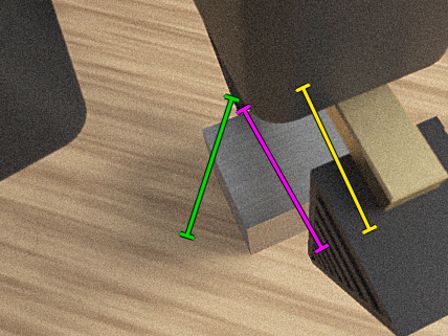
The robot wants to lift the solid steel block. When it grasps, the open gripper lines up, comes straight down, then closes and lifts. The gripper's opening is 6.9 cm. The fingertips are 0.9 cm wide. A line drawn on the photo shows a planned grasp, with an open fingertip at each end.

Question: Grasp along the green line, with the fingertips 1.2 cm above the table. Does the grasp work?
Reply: No
